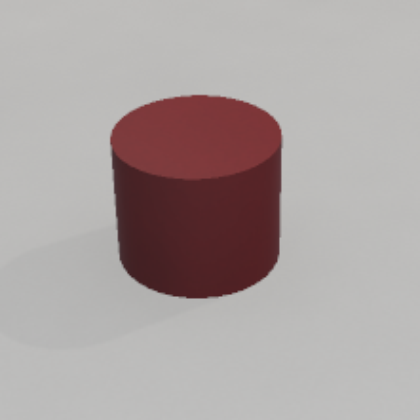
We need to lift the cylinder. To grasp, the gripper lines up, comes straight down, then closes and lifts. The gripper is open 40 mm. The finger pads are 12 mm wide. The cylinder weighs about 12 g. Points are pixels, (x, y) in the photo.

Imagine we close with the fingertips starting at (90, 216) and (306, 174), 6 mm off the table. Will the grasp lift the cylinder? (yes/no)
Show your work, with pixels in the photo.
Way in: clear.
The fingers overlap it by 17 mm from their tips.
Width at the pads: 26 mm
Once gripped, the pads press on it about 10° from head-on.
Weight: about 12 g
Center of mass: (197, 192), 8 mm horizontally from the middle of where it's gripped
The pads can hold that.
Answer: yes
